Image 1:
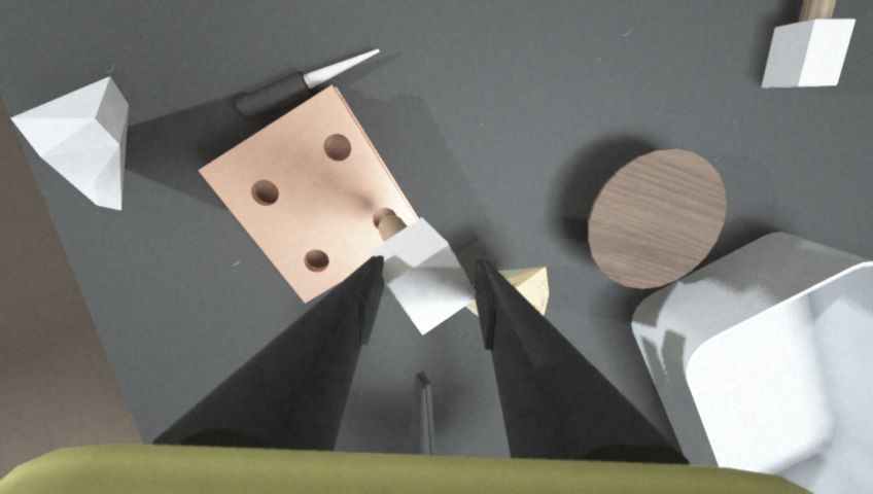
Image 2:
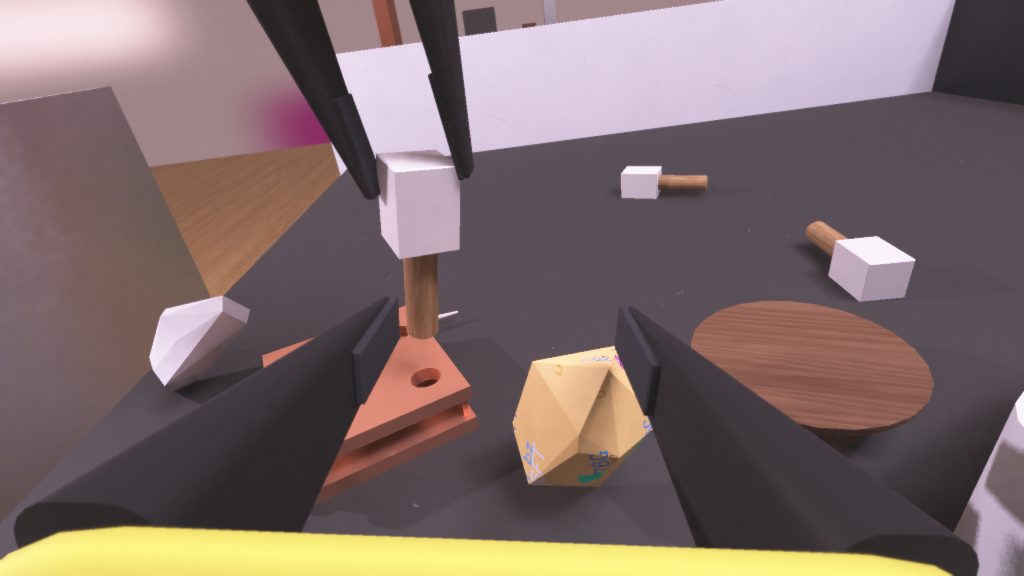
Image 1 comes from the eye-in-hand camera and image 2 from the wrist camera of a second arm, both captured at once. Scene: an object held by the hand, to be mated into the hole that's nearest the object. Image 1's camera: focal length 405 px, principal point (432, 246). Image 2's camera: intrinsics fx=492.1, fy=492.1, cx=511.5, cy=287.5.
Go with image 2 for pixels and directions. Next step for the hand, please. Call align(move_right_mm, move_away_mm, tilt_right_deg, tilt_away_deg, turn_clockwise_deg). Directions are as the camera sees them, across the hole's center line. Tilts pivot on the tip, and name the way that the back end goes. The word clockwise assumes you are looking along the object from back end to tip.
align(-4.0, -1.1, -10, 4, 0)
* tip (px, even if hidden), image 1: (391, 227)
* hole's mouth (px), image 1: (385, 219)
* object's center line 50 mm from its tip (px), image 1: (414, 260)
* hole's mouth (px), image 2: (425, 377)
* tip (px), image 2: (423, 331)
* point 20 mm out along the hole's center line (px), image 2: (416, 343)
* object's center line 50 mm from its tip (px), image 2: (419, 232)
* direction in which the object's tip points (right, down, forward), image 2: [-0.06, 0.87, 0.49]
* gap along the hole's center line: 25 mm
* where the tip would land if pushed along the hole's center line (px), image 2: (433, 373)
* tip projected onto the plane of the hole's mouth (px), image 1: (390, 215)
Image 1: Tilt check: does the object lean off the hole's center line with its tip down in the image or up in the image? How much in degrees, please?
0°
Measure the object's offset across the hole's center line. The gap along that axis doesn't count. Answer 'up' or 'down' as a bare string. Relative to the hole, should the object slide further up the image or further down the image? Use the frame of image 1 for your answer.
down
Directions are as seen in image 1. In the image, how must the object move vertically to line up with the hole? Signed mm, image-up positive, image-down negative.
-2 mm
